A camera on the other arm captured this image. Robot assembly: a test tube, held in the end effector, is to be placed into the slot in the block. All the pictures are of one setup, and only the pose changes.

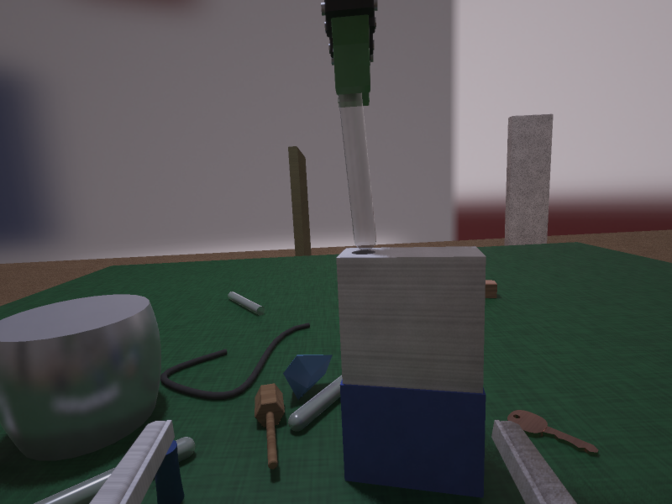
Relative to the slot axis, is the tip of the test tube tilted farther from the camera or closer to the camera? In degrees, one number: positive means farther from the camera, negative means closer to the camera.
-2

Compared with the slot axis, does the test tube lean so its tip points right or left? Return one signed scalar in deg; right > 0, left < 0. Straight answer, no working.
4
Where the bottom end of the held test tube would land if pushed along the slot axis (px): (366, 250)

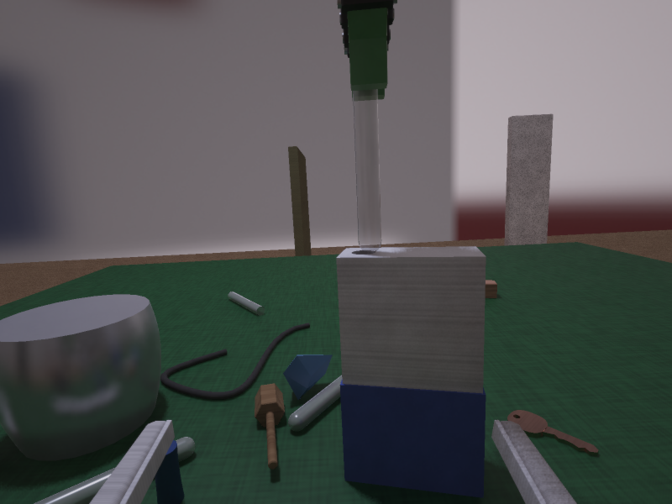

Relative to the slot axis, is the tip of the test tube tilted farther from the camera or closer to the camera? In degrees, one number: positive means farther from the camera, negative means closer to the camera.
-1

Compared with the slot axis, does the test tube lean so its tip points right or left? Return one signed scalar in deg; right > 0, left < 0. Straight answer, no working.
0
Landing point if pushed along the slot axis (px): (370, 252)

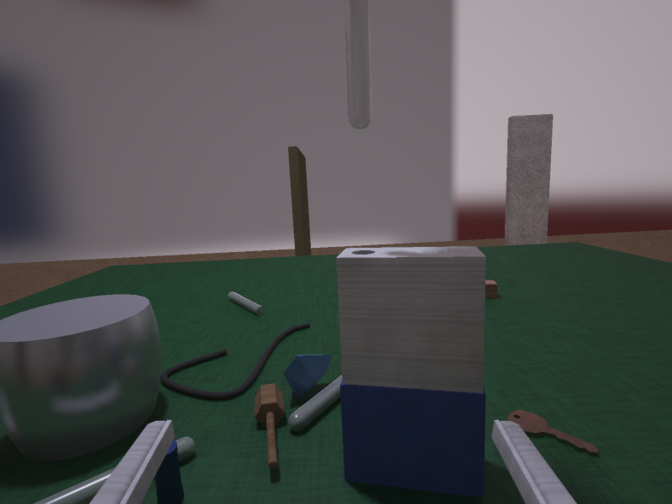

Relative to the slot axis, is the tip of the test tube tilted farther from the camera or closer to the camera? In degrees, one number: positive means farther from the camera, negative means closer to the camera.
0

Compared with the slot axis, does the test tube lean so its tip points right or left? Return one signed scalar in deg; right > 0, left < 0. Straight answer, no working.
0
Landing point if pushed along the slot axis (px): (364, 249)

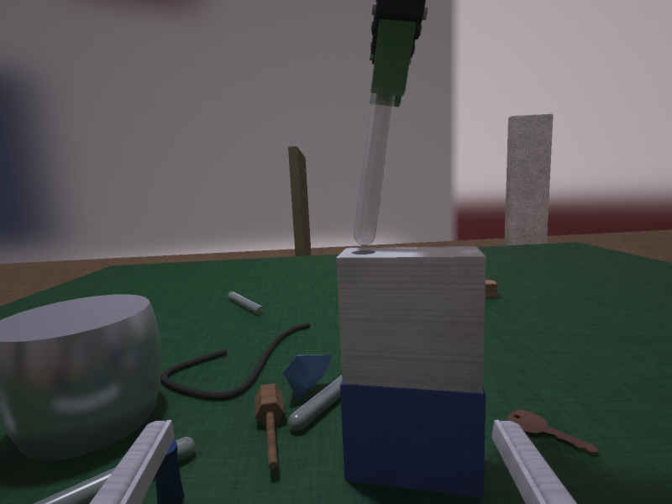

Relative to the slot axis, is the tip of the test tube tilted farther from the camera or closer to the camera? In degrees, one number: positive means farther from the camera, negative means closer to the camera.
-2

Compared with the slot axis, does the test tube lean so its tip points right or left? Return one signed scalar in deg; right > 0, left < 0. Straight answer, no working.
-10
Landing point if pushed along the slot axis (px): (363, 248)

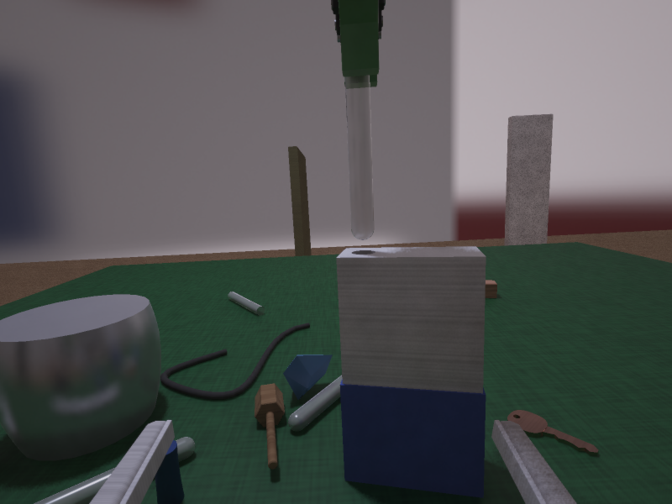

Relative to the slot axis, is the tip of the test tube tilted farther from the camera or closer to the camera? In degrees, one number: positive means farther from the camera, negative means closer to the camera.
0

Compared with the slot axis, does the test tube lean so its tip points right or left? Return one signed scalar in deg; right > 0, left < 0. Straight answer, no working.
0
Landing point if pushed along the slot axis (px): (363, 252)

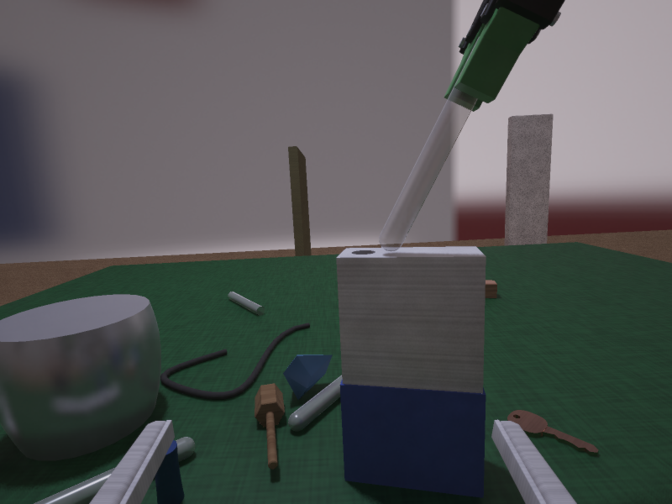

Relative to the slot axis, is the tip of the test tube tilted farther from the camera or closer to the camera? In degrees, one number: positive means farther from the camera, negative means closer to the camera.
1

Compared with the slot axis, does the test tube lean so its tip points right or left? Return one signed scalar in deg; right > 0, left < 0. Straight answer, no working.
-28
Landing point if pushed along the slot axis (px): (385, 254)
